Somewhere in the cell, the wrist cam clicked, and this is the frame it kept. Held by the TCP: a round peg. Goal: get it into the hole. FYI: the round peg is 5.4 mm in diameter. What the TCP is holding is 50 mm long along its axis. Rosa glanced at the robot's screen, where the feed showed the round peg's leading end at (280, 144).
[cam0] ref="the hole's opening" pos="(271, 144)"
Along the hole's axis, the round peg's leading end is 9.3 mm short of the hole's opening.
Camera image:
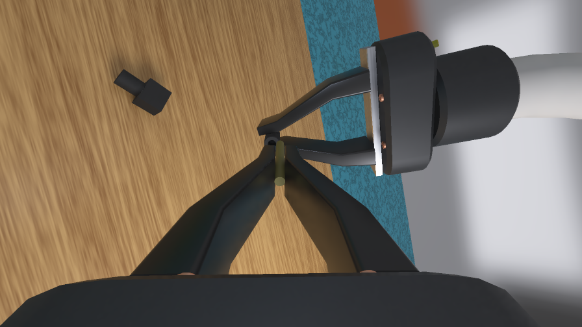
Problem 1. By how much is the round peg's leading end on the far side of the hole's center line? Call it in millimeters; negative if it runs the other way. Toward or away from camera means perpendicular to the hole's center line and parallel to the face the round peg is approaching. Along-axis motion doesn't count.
-3.9

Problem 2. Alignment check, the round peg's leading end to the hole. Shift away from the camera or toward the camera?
away

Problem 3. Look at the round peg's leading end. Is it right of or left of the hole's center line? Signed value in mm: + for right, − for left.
5.9

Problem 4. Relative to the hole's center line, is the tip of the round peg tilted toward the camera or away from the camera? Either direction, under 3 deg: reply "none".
none
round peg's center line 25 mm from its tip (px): (280, 159)
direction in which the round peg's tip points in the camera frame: [-0.04, -0.45, 0.89]
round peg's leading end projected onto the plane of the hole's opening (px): (280, 139)
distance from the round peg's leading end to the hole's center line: 7.1 mm
